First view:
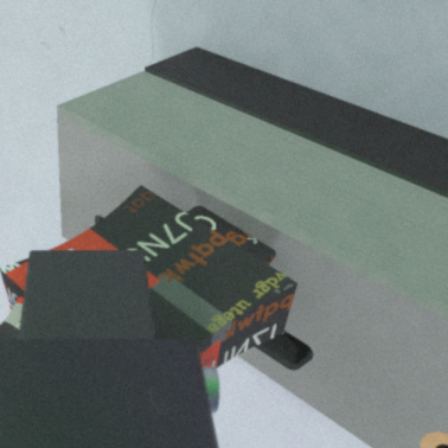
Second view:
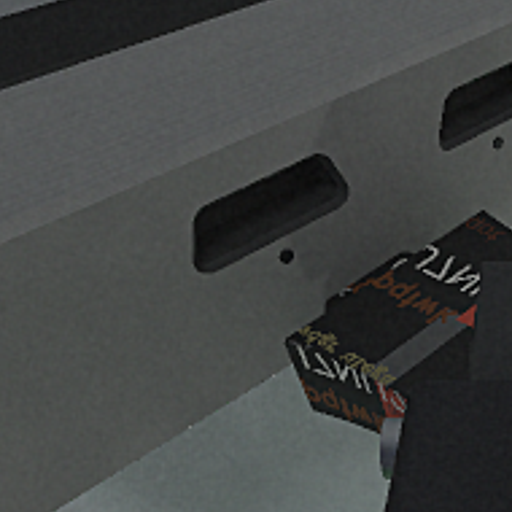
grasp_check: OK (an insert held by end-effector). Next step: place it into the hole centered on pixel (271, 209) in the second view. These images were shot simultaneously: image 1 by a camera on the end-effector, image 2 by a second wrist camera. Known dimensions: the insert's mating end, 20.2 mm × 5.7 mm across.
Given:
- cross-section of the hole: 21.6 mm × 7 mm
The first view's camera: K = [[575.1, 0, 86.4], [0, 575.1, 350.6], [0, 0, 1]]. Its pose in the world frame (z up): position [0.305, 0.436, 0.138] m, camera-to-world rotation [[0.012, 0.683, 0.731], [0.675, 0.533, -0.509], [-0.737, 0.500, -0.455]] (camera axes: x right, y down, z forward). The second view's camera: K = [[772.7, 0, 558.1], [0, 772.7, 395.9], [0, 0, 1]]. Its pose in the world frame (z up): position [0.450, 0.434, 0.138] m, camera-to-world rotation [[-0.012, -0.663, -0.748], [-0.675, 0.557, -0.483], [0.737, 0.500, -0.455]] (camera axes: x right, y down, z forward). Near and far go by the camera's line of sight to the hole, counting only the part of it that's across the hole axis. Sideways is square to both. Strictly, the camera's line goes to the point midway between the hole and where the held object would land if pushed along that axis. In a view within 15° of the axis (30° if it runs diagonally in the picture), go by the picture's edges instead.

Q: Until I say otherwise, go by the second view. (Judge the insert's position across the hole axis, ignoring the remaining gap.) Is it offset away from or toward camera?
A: Away

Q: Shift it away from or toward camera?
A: Toward

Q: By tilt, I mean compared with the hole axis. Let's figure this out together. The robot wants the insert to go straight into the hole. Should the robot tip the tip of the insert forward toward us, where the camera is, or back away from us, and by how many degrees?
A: Forward toward us, 3 degrees.

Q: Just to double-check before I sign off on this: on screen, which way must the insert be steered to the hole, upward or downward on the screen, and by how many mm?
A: Upward, 1.3 mm

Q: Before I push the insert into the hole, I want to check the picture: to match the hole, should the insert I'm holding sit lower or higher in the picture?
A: higher

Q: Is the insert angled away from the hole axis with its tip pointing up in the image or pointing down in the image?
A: Down
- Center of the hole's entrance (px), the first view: (261, 334)
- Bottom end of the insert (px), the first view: (235, 237)
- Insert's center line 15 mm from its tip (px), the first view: (180, 275)
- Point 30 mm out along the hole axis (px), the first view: (165, 411)
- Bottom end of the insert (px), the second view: (370, 289)
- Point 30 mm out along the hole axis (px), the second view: (424, 315)
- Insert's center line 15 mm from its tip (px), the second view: (437, 322)
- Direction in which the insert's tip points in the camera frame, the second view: [-0.77, -0.39, 0.50]
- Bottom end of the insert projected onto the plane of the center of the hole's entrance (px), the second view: (366, 286)
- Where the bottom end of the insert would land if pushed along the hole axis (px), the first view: (237, 235)
